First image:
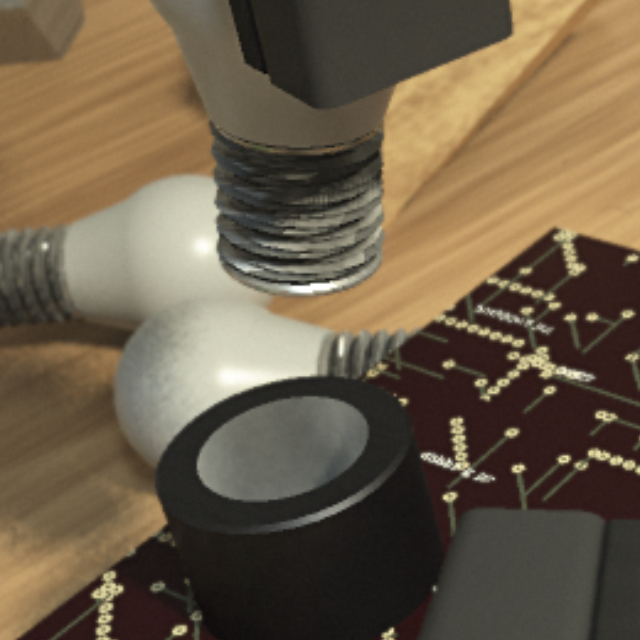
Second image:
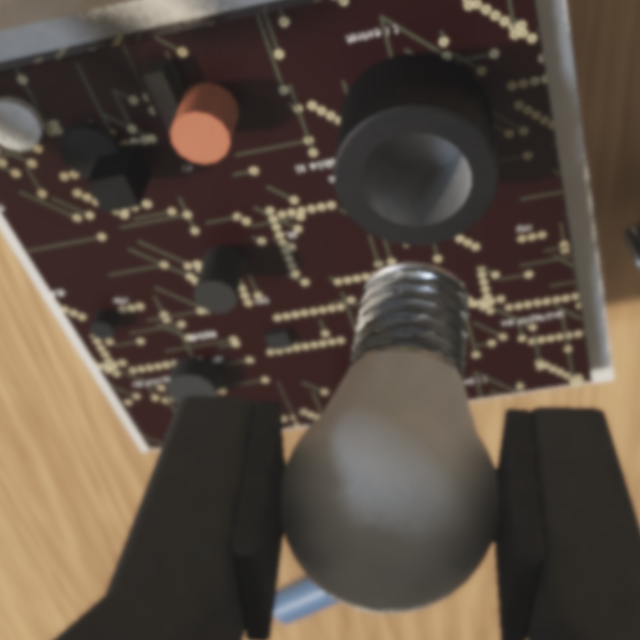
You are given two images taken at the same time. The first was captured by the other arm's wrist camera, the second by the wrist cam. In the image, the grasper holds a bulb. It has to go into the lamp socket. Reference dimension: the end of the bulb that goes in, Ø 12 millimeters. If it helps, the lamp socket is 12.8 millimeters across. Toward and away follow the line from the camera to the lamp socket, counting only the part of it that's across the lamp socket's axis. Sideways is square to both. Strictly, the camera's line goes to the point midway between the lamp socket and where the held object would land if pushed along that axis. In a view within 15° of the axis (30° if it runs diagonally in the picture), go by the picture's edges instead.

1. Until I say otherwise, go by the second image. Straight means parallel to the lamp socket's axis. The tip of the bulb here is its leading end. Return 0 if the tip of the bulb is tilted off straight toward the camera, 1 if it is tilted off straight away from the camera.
0
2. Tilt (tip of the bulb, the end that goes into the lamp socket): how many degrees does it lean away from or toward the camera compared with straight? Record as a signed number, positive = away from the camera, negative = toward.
-11°
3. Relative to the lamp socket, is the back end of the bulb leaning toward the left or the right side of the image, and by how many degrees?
Toward the left side, 5 degrees
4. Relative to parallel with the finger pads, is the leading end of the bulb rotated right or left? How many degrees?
5° right
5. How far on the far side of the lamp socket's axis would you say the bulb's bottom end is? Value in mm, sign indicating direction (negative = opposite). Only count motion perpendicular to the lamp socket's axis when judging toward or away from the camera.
+5.6
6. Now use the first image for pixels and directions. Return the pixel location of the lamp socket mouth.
(283, 446)
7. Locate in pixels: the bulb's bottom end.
(301, 259)
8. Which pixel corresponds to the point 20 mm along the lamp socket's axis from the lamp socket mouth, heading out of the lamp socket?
(213, 221)
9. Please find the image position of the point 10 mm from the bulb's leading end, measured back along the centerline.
(298, 135)
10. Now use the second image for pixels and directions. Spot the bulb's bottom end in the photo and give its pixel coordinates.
(416, 295)
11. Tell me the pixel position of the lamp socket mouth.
(416, 181)
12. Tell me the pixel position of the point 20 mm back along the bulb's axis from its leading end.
(396, 453)
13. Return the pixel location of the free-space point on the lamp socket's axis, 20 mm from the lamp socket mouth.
(415, 290)
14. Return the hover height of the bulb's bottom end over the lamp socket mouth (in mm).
14.0
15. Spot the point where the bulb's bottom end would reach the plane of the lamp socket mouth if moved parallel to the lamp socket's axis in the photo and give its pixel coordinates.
(417, 220)
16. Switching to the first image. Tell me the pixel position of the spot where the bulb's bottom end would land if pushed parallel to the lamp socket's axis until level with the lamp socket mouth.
(344, 411)
